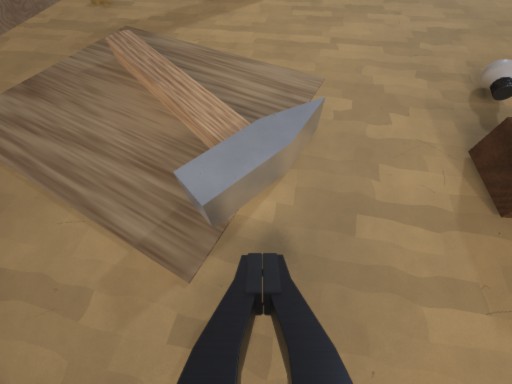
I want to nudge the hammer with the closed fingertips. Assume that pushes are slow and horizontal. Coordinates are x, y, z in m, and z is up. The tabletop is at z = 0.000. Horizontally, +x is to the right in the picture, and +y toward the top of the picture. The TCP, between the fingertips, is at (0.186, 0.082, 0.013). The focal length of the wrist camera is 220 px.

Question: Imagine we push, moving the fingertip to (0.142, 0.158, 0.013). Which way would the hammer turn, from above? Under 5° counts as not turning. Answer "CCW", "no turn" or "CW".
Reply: CW
